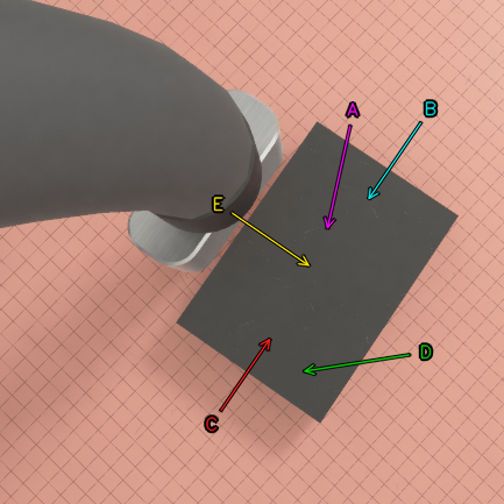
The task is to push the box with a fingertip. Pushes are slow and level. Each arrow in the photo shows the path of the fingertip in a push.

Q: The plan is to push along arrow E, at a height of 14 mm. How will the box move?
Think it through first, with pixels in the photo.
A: The push goes from [231, 213] to [308, 265].
In the photo, it goes mostly right.
The center of mass is at [318, 270].
The push's line passes through the center of mass.
Pushing right, through the center of mass, slides it with almost no turn.
Answer: It slides along with almost no turn.
